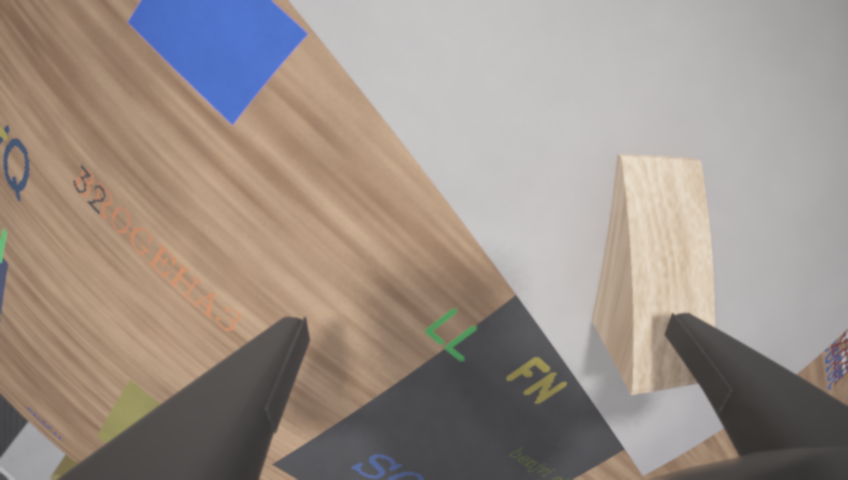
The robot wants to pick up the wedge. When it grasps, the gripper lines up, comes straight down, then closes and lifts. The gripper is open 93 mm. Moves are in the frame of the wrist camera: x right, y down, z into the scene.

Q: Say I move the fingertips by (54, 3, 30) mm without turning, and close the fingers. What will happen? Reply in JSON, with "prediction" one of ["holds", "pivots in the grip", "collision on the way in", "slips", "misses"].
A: {"prediction": "holds"}

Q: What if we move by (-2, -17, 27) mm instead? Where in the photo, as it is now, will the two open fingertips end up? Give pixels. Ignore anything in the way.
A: (325, 256) and (620, 257)

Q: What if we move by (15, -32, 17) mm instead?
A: (375, 203) and (677, 210)

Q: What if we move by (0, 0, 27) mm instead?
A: (332, 310) and (623, 308)

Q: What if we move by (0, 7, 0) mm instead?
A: (309, 356) and (665, 349)
